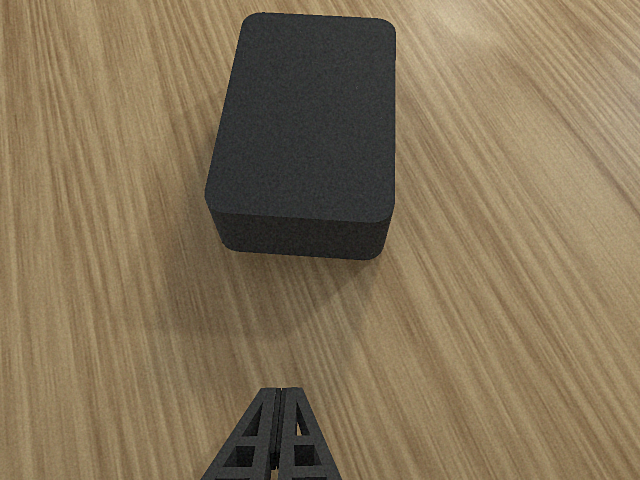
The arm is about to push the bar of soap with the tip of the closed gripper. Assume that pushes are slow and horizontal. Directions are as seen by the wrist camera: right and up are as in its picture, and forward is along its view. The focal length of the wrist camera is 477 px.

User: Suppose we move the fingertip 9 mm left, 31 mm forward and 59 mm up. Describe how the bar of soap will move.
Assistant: It slides, and turns clockwise by about 10° (seen from above).

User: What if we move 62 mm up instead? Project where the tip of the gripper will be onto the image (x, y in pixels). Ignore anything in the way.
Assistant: [282, 169]

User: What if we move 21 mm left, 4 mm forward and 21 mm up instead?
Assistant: [208, 316]

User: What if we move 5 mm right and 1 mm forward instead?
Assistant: [302, 395]

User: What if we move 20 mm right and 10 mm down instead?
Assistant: [353, 434]
